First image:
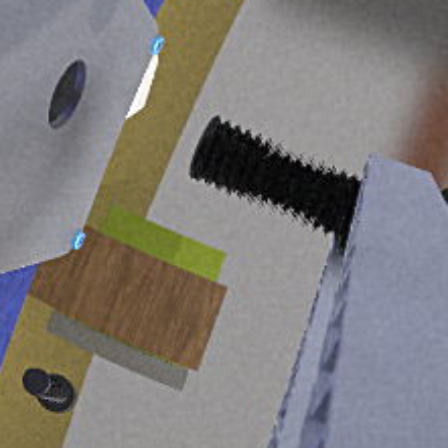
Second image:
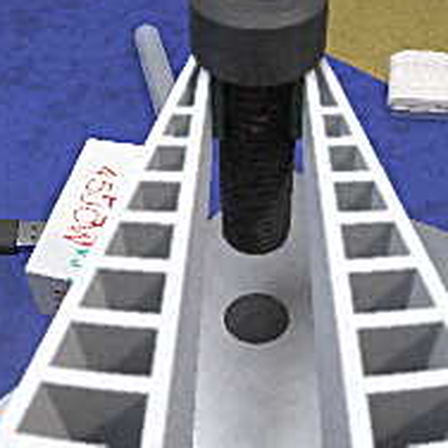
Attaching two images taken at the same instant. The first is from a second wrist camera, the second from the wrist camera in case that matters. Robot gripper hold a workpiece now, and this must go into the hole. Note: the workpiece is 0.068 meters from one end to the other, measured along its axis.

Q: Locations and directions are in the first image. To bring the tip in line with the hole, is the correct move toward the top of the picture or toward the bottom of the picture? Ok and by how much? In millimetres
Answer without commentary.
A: 1.9 mm down
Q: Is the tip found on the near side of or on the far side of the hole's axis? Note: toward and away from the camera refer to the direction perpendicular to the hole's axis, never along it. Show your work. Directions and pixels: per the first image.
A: The first image: tip at (202, 145), hole at (68, 94)
The second image: tip at (255, 230), hole at (256, 318)
Let g be the gap along the axis, d the offset away from the first image's camera, and s the offset downward in the first image
s ≈ -1.9 mm
In the first image it looks 32.0 mm out along the axis: 0.93 g + 0.37 d = 32.0
In the second image it looks -0.2 mm across the axis (right is positive): 0.55 d + 0.83 s = -0.2
Solving: g = 33.4 mm, d = 2.5 mm
=> far side
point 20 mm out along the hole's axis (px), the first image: (143, 129)
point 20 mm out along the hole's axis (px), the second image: (256, 274)
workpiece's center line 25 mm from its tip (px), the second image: (256, 158)
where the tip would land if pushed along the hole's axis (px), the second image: (256, 308)
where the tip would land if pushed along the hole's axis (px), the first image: (75, 88)
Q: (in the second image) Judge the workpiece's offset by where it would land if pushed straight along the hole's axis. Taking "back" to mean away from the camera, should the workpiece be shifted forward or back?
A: forward
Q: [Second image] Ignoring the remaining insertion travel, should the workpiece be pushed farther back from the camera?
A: No.
